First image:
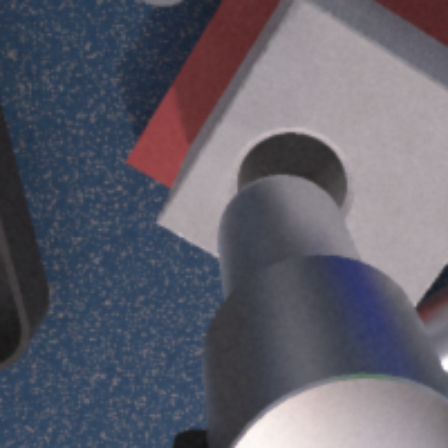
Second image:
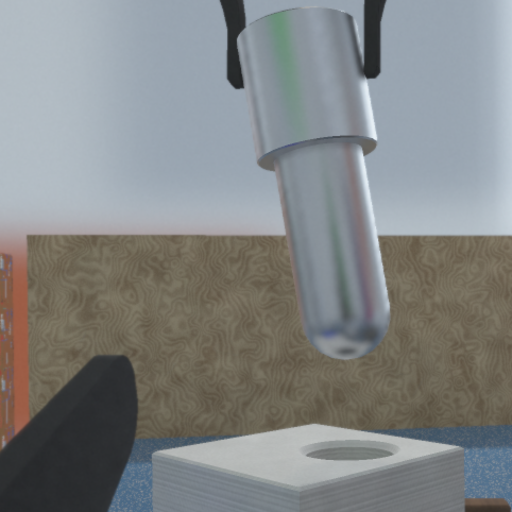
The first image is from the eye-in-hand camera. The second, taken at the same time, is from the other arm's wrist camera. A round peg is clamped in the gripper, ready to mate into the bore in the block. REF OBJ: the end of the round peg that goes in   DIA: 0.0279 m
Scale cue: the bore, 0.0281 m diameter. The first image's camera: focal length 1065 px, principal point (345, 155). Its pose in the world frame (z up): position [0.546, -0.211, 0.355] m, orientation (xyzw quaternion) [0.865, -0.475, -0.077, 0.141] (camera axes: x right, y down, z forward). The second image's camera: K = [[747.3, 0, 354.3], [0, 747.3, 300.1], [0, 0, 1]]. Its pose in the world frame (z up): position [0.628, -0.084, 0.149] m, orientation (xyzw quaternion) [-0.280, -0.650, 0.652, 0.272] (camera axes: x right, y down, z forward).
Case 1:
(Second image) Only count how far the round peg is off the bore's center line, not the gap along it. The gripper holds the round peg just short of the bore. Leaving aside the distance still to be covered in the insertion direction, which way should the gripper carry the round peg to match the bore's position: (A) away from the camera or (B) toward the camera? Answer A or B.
A

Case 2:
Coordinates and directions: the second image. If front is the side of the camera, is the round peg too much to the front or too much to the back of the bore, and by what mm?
Too much to the front, 4.3 mm.

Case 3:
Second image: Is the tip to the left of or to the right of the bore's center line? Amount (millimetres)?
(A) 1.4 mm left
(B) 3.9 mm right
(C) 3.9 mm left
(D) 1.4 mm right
D

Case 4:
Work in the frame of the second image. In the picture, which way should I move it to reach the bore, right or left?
left

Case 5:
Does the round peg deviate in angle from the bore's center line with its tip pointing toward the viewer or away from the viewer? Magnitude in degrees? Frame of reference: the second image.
2.5° toward

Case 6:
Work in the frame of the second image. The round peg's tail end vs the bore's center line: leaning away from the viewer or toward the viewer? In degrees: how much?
2.5° away

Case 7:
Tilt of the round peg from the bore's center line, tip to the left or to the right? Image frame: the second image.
Right
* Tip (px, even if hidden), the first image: (275, 215)
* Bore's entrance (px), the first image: (291, 187)
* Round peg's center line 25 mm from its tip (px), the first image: (288, 261)
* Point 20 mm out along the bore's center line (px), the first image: (287, 216)
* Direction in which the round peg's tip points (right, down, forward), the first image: [-0.16, -0.32, 0.93]
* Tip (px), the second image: (352, 358)
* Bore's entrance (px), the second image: (349, 449)
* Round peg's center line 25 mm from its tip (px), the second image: (339, 278)
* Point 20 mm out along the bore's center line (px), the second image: (348, 385)
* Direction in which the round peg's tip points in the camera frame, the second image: [0.17, 0.98, -0.04]
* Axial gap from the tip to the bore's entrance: 29.0 mm
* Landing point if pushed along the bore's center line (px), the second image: (354, 452)
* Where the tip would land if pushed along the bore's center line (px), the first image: (282, 173)

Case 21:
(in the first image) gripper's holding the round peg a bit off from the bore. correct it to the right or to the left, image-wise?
to the right

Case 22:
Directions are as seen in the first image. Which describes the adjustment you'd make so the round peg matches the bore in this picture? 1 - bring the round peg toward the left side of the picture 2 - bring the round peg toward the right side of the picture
2
